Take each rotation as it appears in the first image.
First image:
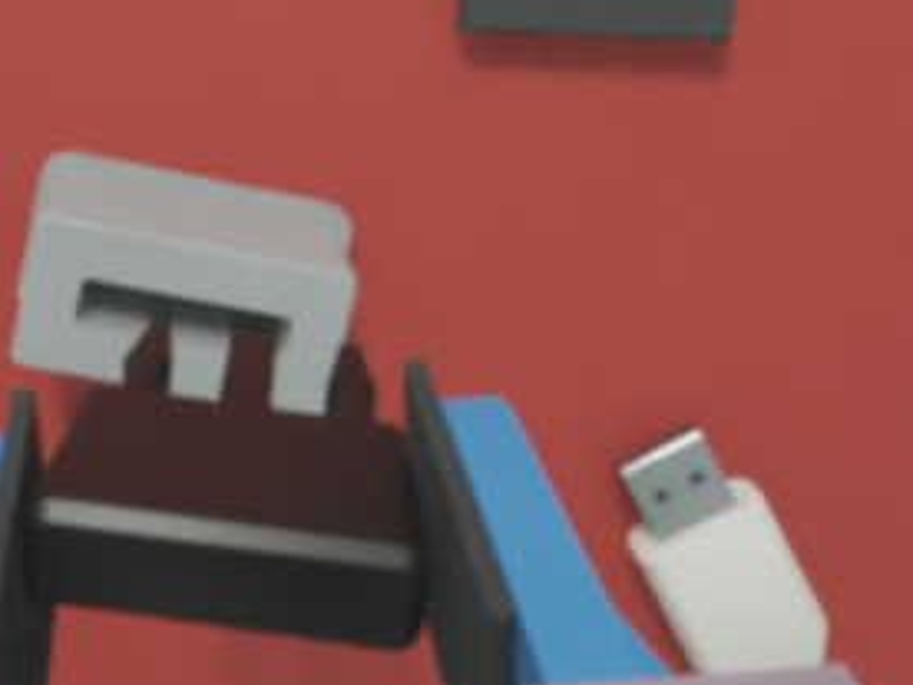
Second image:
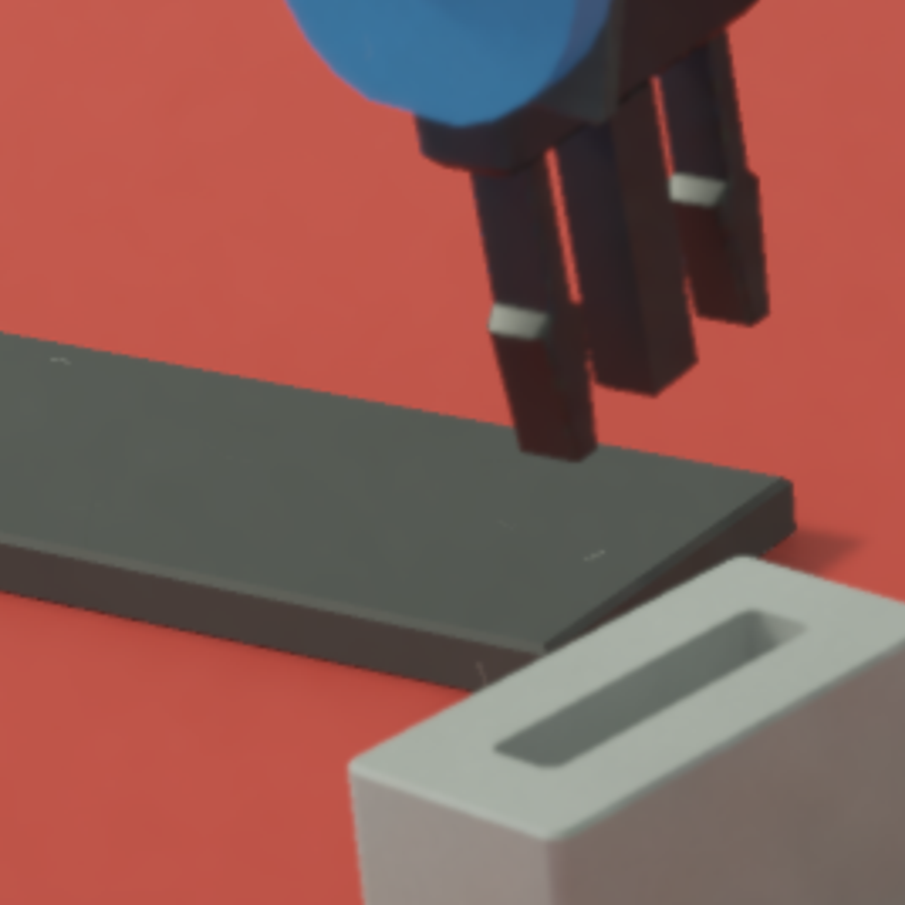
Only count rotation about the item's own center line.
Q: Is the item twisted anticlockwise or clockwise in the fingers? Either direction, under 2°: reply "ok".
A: clockwise

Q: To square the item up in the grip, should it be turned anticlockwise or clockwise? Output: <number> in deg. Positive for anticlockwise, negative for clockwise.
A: 10
